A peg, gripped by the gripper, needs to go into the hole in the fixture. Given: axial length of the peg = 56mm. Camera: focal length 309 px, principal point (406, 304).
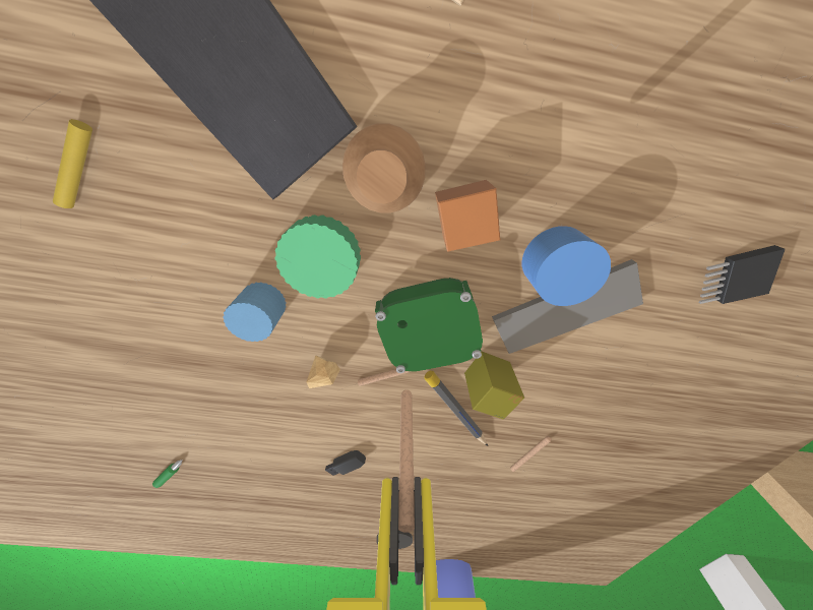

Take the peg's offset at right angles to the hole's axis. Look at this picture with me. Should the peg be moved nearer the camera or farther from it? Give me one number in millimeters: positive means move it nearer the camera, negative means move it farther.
-1.9 mm
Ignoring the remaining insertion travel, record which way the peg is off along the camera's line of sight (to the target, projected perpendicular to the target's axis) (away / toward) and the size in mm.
Toward, 1.9 mm
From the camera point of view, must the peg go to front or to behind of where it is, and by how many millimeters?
To behind, 1.9 mm
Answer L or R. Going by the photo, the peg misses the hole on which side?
R
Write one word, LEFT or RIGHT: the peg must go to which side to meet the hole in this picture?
LEFT
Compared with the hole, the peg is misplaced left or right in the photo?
Right
